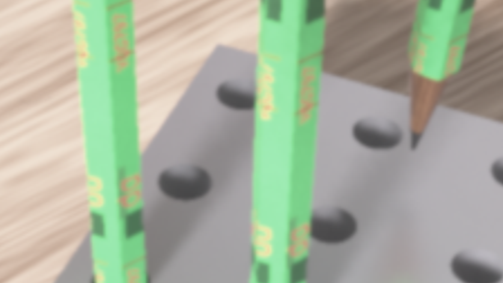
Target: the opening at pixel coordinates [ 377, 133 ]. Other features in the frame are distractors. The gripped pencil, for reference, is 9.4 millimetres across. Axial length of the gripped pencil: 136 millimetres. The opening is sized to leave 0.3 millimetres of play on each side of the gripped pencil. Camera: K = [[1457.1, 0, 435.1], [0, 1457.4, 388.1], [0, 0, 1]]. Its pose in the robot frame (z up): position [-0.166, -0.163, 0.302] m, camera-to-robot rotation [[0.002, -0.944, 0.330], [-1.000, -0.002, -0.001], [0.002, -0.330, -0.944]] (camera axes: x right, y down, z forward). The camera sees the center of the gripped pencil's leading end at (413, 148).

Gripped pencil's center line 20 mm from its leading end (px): (431, 66)
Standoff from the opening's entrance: 7.0 mm
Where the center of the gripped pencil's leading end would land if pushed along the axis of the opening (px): (409, 176)
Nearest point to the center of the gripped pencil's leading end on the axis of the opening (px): (380, 104)
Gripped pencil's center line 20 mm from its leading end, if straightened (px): (425, 60)
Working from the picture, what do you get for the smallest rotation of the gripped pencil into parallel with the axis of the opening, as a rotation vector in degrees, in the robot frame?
[-3, 4, 2]
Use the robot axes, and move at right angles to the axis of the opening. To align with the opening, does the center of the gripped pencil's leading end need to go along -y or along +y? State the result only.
+y
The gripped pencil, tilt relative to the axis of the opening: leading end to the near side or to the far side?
Far side
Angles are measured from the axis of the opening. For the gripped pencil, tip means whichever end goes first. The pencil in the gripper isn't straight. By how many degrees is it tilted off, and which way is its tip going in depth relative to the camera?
4°, tip away from the camera
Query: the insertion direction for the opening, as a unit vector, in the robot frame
[-0.36, 0.12, -0.92]
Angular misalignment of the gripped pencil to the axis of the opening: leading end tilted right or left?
Left
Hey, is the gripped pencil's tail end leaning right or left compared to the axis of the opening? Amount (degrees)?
Right, 4°
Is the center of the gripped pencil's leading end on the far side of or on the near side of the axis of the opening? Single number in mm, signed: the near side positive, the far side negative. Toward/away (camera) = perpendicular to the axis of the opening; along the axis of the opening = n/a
11.6
